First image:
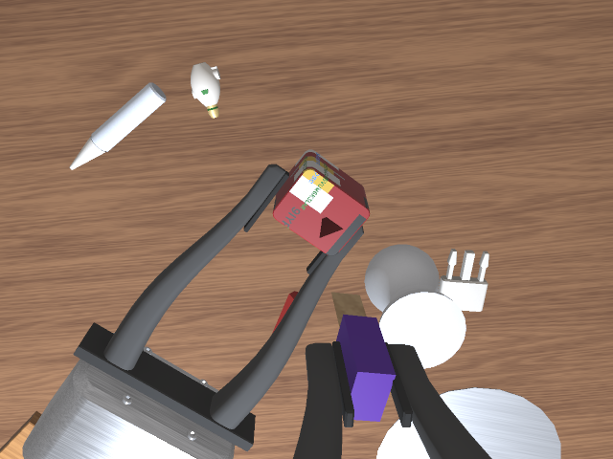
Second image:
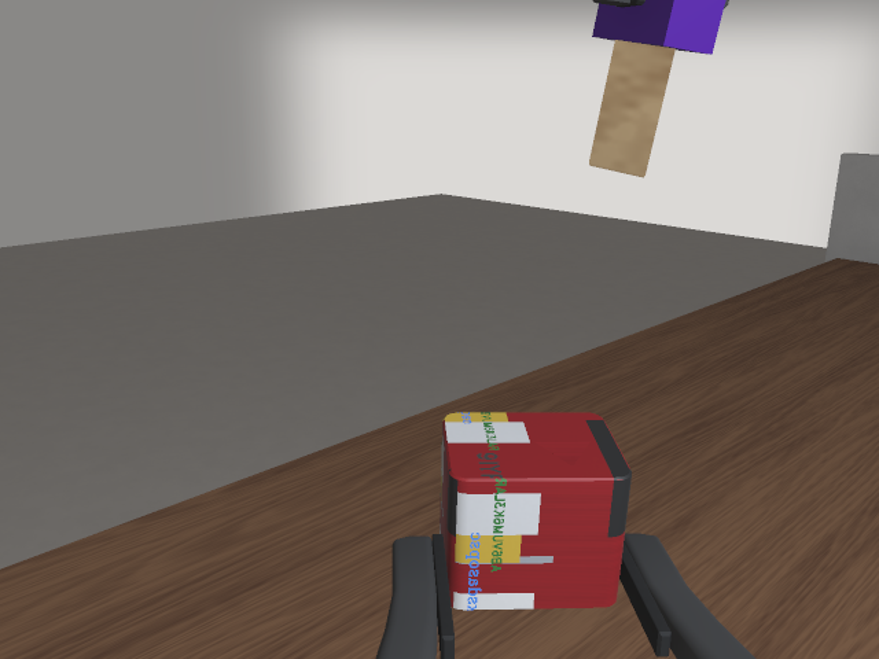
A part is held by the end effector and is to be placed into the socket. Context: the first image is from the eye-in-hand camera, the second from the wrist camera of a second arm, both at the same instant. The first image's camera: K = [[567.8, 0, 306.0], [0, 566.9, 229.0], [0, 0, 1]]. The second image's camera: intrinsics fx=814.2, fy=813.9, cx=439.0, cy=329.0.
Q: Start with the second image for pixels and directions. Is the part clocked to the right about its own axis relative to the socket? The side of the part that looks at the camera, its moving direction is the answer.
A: yes
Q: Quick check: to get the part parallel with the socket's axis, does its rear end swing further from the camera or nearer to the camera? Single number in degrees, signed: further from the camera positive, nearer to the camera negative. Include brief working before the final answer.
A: If it were straight, the part would be seen about 81° from end-on
It's seen about 83° from end-on
Its rear end leans 83 - 81 = 2° further from the camera, so its tip points nearer to the camera
=> -2
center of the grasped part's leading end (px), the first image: [343, 300]
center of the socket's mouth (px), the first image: [328, 227]
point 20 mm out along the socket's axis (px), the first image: [329, 248]
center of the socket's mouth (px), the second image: [565, 449]
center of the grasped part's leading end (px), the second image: [621, 170]
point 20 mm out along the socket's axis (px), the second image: [574, 348]
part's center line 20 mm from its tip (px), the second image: [651, 40]
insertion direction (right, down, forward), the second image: [-0.02, 0.94, 0.35]
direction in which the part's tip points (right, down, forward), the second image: [-0.15, 0.93, 0.33]
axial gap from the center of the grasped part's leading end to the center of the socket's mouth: 50.8 mm
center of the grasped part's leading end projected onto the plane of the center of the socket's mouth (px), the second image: [593, 450]
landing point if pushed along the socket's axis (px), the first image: [337, 234]
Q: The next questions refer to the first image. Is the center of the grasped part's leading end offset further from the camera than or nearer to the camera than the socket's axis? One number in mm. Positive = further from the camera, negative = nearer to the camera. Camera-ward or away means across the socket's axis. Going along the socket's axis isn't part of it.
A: 3.7
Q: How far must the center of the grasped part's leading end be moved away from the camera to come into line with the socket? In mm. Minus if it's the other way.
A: -3.7
